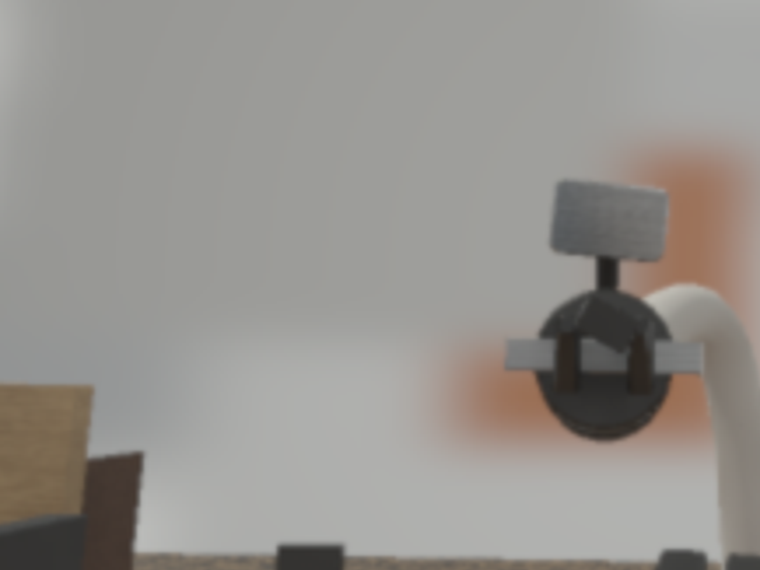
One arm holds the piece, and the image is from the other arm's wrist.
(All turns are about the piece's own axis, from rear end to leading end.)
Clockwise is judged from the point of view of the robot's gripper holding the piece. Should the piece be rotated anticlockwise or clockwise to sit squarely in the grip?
clockwise

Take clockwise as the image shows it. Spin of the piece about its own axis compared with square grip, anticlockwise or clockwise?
clockwise
